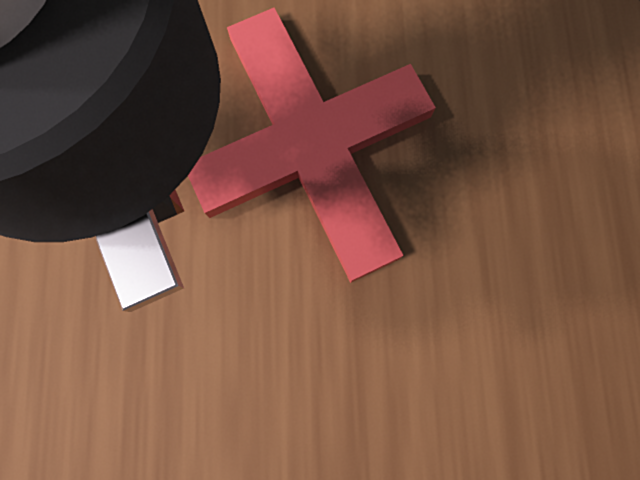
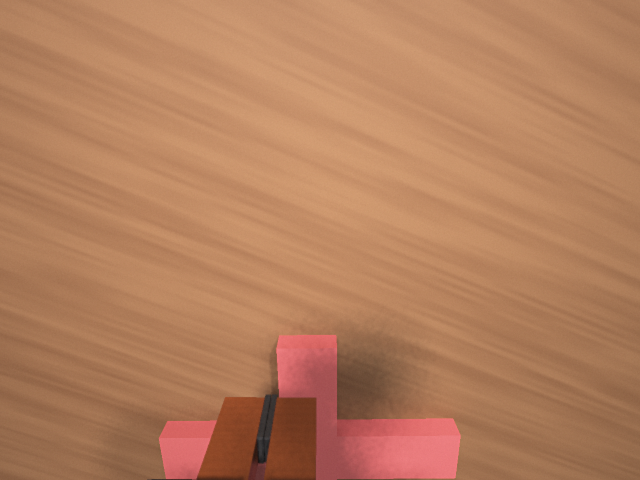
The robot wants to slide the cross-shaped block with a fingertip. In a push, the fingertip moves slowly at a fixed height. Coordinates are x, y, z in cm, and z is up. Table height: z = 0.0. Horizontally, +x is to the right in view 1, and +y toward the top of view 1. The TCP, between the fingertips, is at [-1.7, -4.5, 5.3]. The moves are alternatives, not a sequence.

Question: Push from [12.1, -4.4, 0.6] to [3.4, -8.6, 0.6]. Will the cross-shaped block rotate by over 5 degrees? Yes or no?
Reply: Yes

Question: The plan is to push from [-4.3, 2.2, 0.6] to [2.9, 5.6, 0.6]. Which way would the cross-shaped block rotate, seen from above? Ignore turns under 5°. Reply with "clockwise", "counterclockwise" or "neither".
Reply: clockwise

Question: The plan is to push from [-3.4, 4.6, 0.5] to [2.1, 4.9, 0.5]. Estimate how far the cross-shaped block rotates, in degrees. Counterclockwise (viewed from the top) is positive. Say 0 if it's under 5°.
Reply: -16

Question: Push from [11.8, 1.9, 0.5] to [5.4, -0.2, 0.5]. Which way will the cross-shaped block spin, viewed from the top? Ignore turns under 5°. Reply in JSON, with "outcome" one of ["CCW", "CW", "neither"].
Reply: {"outcome": "neither"}

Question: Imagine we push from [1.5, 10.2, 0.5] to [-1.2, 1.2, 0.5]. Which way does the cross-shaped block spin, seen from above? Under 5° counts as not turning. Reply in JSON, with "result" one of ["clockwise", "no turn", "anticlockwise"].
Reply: {"result": "anticlockwise"}

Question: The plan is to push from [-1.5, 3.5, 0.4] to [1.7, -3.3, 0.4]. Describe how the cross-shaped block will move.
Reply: It slides, and turns counterclockwise by about 30° (seen from above).

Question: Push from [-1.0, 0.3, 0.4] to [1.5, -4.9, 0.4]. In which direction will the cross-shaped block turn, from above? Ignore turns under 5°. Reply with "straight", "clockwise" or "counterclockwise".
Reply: counterclockwise

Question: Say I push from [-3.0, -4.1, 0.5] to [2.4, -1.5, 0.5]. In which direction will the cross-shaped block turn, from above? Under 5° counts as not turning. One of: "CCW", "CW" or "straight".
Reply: straight

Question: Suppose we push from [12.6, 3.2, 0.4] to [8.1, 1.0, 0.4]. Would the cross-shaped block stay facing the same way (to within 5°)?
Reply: Yes.

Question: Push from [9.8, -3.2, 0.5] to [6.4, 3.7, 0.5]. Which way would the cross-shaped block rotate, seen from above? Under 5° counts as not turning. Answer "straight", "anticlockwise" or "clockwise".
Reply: anticlockwise

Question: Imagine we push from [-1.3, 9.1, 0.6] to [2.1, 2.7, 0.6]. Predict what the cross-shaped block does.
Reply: It slides along with almost no turn.

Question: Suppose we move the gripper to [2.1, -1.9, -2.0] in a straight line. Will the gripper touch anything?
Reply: Yes

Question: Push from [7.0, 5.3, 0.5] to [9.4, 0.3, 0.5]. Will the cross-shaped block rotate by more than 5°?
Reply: Yes.
